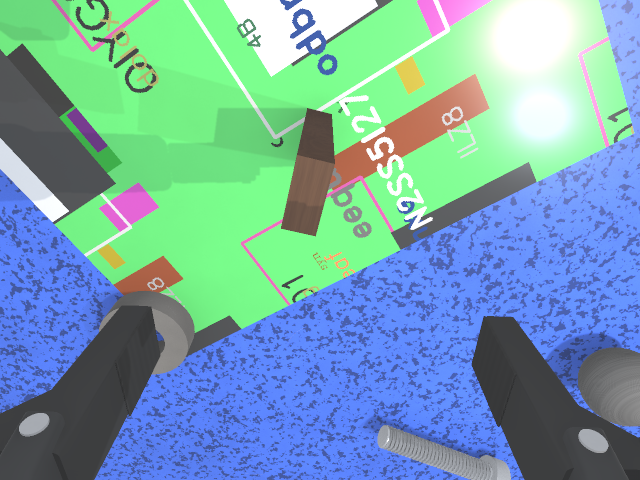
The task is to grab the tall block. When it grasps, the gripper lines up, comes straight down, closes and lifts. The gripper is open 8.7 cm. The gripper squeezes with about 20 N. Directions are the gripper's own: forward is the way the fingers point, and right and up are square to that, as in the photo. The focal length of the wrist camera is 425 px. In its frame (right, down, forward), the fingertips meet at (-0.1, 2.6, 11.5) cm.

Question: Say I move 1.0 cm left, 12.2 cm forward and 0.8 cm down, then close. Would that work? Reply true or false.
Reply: true
